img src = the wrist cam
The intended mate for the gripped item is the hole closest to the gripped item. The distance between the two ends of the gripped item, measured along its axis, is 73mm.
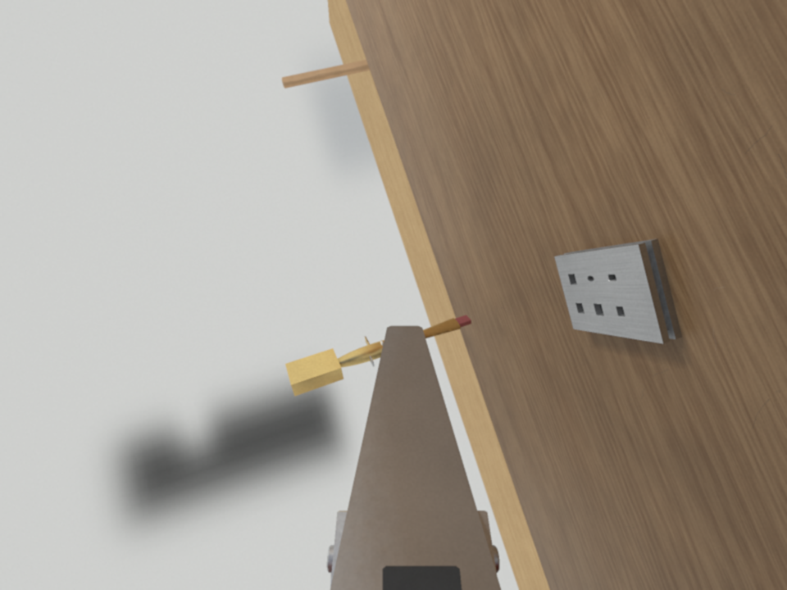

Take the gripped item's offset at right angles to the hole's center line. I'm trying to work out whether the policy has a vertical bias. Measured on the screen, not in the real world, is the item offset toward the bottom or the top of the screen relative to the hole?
Top
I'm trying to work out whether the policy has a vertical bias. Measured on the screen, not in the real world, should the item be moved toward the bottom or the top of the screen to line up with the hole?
Bottom
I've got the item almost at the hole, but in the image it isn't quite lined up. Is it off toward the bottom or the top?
top
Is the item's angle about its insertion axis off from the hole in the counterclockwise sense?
No.
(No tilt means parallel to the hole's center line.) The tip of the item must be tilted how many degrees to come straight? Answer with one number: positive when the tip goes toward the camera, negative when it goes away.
+7°
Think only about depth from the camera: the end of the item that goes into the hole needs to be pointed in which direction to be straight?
Toward the camera
